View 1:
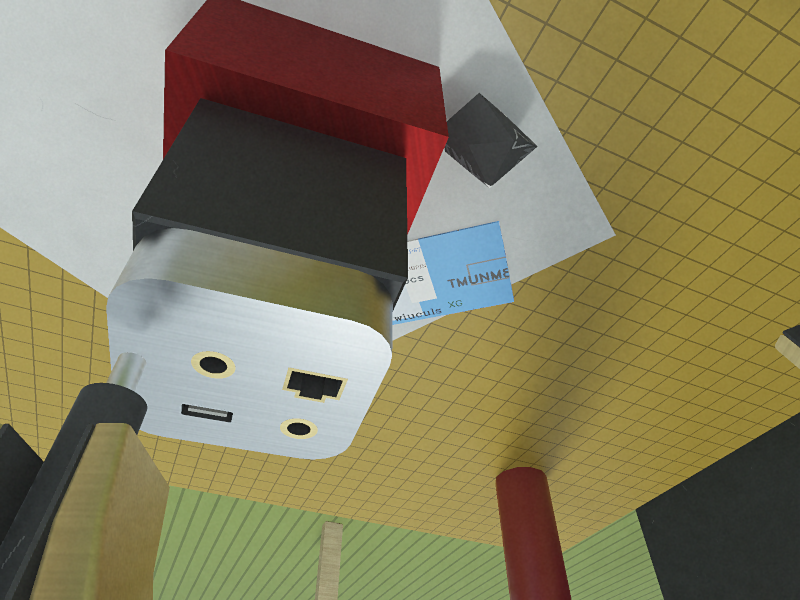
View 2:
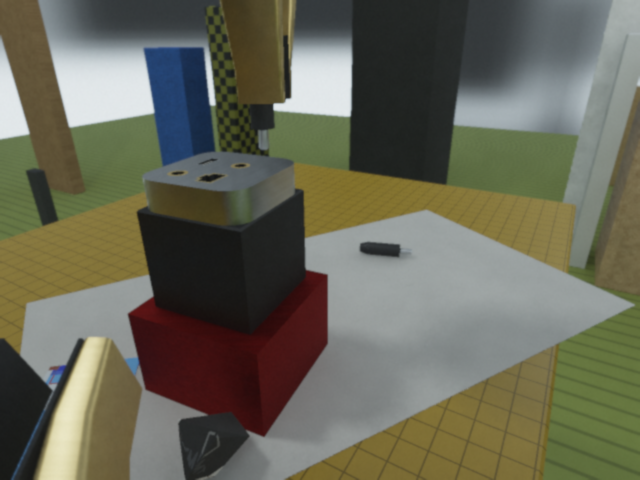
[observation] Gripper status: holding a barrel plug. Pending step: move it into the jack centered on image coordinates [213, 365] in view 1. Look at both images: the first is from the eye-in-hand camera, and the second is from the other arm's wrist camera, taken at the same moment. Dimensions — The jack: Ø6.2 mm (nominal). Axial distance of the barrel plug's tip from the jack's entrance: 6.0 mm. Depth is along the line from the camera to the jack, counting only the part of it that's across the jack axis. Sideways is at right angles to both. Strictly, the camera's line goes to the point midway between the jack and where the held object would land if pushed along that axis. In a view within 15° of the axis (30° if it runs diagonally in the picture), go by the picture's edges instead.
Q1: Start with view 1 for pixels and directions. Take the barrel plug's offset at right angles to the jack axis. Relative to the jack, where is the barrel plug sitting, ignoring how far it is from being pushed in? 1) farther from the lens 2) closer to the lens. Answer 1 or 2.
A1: 2

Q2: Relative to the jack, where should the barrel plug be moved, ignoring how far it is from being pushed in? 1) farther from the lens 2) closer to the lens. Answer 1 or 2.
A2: 1

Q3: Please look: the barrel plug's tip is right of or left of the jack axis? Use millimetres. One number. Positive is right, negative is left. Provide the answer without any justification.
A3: -15.8

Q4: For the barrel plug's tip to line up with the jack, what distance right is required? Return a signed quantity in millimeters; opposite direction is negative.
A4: 15.8

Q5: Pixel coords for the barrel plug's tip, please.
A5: x=133, y=357

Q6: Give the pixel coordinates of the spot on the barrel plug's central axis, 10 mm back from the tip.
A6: x=115, y=397

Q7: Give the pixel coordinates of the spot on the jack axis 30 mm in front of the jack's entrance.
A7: x=174, y=490

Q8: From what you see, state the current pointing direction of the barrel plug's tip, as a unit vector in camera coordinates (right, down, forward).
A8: [0.00, -0.70, 0.71]

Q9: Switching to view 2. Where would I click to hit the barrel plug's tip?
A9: x=264, y=148

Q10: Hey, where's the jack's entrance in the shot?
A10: x=240, y=165

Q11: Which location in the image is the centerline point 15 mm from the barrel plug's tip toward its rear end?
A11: x=262, y=119

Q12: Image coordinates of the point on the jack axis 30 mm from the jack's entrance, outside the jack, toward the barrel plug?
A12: x=235, y=105

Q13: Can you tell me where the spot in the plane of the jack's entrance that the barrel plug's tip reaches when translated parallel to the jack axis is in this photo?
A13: x=265, y=159

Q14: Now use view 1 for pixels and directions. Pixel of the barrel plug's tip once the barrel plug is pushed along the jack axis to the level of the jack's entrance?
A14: x=143, y=335

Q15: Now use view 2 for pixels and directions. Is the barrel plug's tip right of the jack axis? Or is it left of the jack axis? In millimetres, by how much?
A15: 13.0 mm right

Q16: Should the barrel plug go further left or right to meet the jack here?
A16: left
